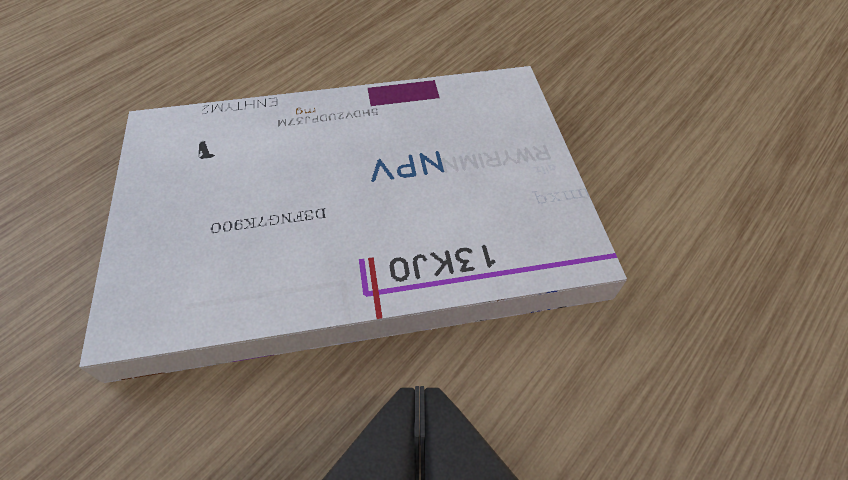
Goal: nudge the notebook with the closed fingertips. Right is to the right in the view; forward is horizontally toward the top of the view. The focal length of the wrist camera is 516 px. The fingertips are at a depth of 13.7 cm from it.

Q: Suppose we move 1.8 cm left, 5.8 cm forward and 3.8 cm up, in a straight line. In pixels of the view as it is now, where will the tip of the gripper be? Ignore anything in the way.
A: (353, 149)

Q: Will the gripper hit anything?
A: No.
